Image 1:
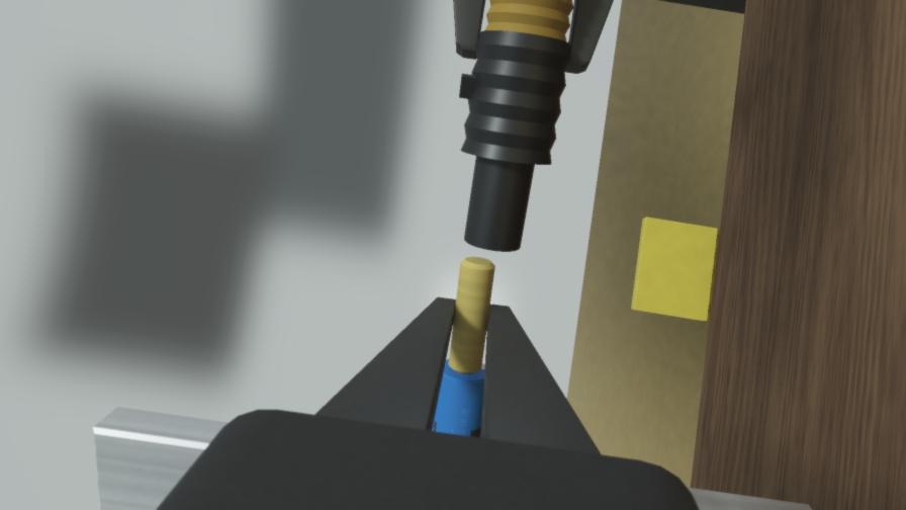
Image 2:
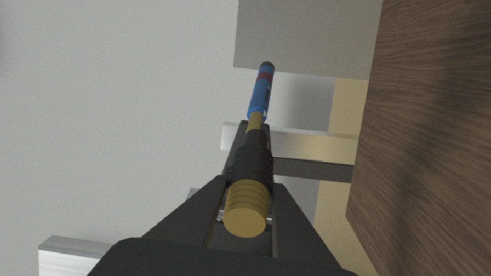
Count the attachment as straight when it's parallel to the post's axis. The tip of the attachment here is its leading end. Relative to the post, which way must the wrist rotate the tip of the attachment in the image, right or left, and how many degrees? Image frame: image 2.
Right, 2 degrees

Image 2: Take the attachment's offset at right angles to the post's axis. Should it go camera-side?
No.

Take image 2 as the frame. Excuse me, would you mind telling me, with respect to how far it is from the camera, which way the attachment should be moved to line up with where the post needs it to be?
Farther from the camera

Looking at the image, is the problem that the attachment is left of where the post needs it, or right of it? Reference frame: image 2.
It's right of it.
